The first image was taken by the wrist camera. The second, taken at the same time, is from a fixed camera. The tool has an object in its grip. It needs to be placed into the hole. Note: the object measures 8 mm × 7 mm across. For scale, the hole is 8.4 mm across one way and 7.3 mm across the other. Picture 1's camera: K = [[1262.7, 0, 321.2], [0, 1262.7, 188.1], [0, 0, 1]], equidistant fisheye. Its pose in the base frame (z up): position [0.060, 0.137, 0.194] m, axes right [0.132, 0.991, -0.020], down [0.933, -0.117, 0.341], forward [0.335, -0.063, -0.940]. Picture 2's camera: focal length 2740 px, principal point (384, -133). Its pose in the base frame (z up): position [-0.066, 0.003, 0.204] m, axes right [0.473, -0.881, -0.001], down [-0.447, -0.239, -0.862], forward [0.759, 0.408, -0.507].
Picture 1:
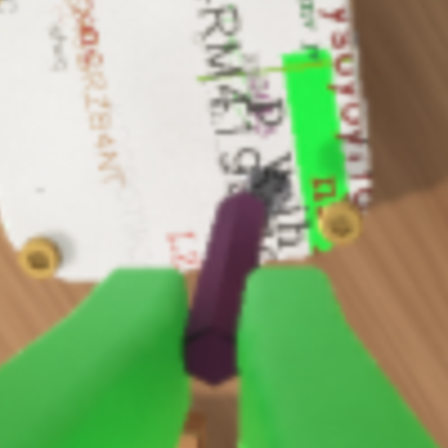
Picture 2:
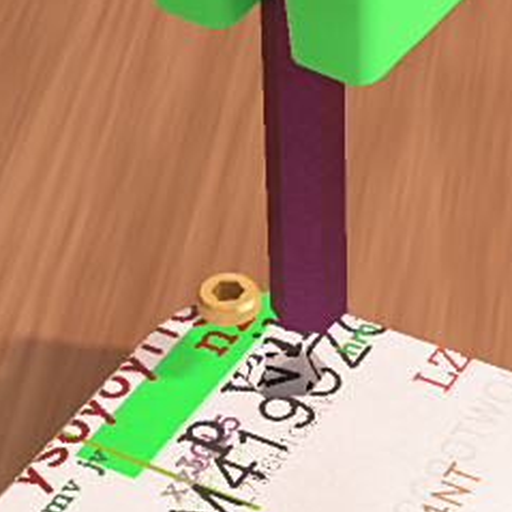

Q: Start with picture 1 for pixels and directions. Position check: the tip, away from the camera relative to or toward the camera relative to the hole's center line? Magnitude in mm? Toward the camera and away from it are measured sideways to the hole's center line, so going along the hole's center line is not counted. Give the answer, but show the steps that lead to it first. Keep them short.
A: Picture 1: tip at (242, 213), hole at (268, 191)
Picture 2: tip at (308, 313), hole at (284, 370)
Let g be the gap along the axis, d the offset away from picture 1's camera, and s the offset to the right in picture 1
s ≈ -3.2 mm
In picture 1 it looks 3.9 mm out along the axis: 0.35 g + 0.94 d + 0.02 s = 3.9
In picture 2 it looks 5.6 mm out along the axis: 0.76 g + 0.42 d + 0.5 s = 5.6
Solving: g = 9.0 mm, d = 0.9 mm
Answer: Away, 0.9 mm
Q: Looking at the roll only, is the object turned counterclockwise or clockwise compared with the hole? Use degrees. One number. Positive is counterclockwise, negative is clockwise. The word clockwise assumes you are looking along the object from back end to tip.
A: -8
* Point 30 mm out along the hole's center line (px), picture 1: (254, 269)
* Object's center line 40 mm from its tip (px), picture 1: (216, 335)
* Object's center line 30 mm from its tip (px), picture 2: (303, 71)
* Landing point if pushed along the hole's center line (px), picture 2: (310, 381)
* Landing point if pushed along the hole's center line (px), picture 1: (246, 192)
